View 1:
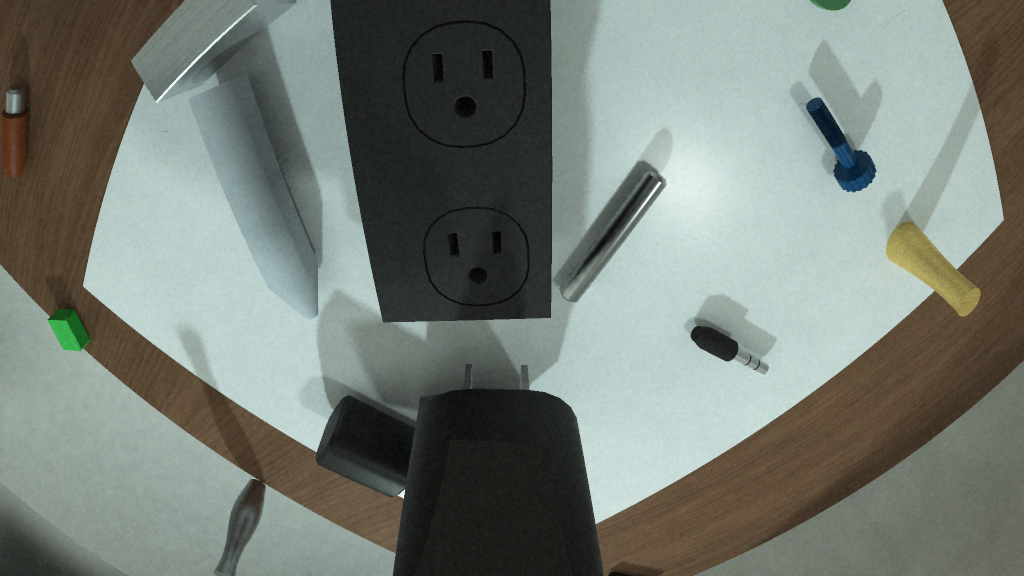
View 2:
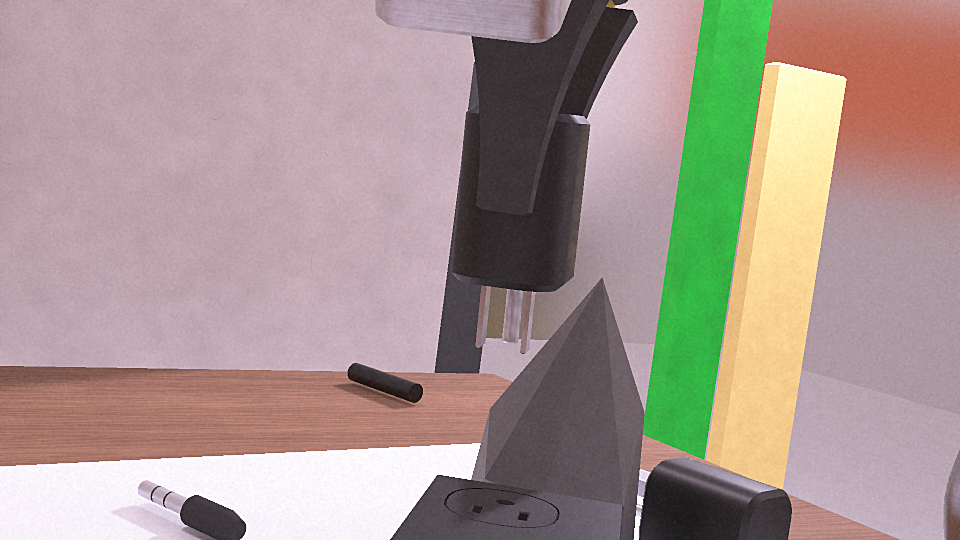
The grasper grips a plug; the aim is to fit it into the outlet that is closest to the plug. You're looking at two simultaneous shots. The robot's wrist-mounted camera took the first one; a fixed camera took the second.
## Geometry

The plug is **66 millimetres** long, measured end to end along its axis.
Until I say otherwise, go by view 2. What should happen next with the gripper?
Tilt the plug's tail end 2.6° away from the camera, pivoting on its tip. Twist it 4.2° counterclockwise, as seen from its tail end. Move the plug 5 mm right and 12 mm toward the camera. Then guide it straight in.
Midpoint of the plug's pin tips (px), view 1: (495, 390)
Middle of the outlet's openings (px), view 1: (476, 259)
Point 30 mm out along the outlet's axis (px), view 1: (469, 319)
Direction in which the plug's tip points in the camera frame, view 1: [-0.03, -0.50, 0.87]
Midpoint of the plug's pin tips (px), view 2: (506, 345)
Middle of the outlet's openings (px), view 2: (502, 507)
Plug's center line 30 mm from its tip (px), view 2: (516, 241)
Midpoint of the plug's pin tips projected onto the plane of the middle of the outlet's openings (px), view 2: (486, 492)
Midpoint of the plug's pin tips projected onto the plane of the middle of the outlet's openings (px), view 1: (498, 291)
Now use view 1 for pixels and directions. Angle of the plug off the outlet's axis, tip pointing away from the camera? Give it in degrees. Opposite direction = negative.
2.9
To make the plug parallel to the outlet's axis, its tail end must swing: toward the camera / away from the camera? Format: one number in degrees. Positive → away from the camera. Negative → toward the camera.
2.9
